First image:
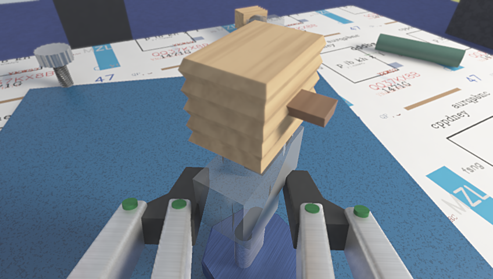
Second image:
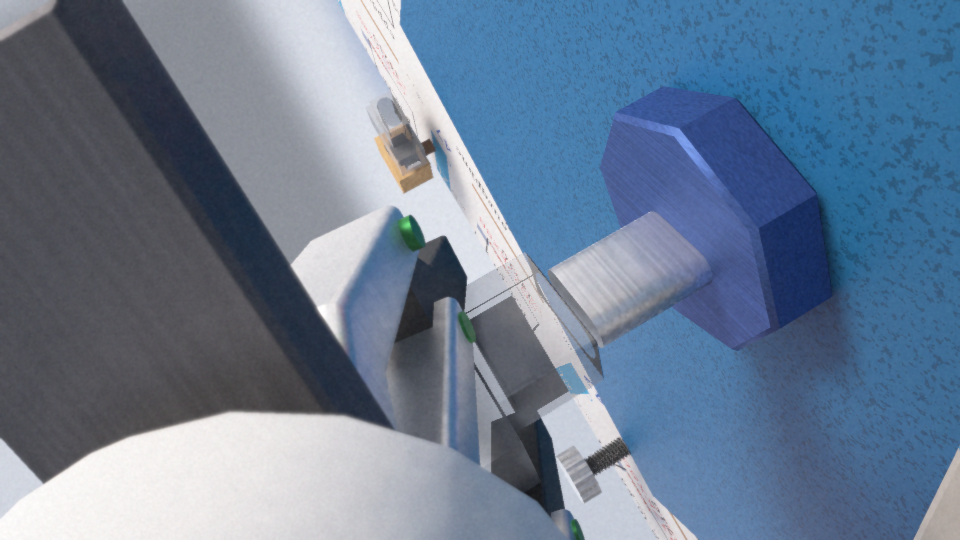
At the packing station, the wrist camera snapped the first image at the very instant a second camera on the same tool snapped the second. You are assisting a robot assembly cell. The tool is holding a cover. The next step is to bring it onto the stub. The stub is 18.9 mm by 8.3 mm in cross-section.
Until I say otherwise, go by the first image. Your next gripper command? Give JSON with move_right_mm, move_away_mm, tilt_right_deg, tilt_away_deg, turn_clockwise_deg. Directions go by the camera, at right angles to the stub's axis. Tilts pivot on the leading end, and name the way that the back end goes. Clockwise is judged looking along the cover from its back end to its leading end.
{"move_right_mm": 0.0, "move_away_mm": 0.1, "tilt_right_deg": 0, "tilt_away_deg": 0, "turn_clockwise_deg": 0}
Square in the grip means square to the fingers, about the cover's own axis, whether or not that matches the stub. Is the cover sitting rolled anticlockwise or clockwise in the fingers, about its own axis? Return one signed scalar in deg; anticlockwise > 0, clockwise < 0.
-30
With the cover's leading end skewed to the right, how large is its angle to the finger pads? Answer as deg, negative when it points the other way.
0
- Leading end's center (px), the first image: (250, 220)
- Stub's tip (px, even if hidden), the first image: (250, 222)
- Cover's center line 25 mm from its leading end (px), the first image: (252, 180)
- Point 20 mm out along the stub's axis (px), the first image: (252, 193)
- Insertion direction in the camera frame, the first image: [-0.02, 0.77, 0.64]
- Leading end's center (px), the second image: (564, 313)
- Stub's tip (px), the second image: (574, 307)
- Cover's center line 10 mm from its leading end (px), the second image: (517, 341)
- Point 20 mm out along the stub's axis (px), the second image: (480, 362)
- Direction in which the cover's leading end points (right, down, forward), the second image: [0.86, -0.49, 0.11]
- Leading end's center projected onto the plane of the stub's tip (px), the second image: (574, 308)
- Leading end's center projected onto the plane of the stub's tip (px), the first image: (250, 223)
